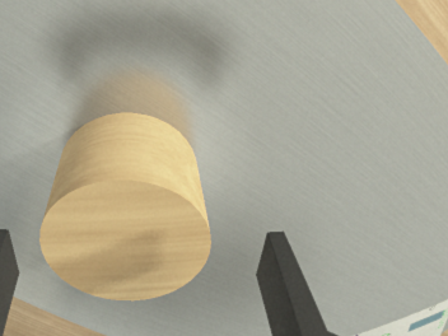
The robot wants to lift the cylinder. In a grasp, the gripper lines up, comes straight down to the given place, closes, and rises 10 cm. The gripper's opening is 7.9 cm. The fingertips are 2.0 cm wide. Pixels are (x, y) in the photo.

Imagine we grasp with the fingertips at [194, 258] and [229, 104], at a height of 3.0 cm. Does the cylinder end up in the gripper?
No
